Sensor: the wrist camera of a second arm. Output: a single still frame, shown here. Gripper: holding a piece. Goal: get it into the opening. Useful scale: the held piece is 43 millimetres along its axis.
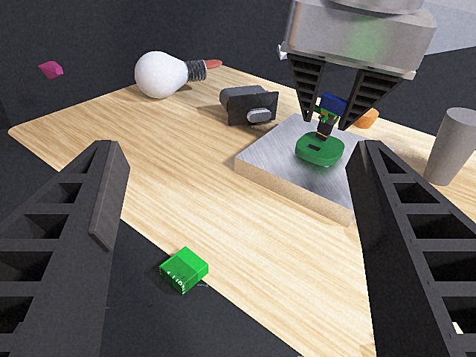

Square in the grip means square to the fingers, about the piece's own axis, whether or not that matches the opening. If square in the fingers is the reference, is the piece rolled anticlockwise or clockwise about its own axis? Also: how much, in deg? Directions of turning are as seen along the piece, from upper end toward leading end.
Hard to tell from this view: somewhere between 33° clockwise and 6° anticlockwise. I'd look again from closer, or from another side.

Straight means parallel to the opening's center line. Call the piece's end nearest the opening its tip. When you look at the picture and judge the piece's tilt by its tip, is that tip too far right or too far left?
The tip is too far left.

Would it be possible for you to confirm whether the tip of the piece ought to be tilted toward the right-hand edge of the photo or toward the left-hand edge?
It ought to be tilted toward the right-hand edge.
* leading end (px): [321, 138]
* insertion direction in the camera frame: [-0.05, 0.78, 0.62]
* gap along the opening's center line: 3.6 mm
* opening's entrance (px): [313, 147]
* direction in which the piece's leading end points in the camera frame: [-0.07, 0.64, 0.76]
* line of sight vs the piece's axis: 50°

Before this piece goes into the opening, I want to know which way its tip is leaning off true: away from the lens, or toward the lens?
Away from the lens

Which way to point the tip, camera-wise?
Toward the camera.
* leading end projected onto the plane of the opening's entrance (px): [320, 141]

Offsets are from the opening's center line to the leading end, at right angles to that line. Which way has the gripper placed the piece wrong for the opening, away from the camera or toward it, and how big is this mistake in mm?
Away from the camera, 12.4 mm.

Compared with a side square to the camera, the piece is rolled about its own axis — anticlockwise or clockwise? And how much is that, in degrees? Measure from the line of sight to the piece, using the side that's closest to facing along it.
Unclear from this view: somewhere between 30° clockwise and 9° anticlockwise. A closer look or another angle would help.

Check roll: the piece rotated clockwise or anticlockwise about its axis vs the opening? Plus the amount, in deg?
Unclear from this view: probably between 22° clockwise and 17° anticlockwise. A closer look or another angle would help.
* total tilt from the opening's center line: 11°
